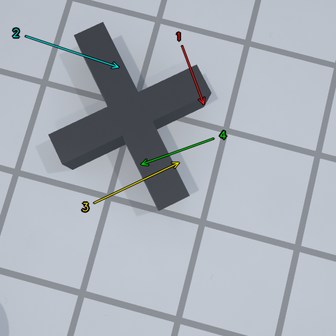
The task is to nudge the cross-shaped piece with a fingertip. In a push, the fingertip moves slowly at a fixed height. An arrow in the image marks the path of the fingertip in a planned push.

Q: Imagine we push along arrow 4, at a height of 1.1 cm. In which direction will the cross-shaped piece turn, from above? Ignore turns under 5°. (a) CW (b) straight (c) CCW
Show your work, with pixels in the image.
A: The push goes from (213, 138) to (141, 164).
In the image, it goes mostly left.
The center of mass is at (131, 119).
The push's line passes below the center of mass.
Pushing left, below the center of mass, turns it clockwise.
Answer: a
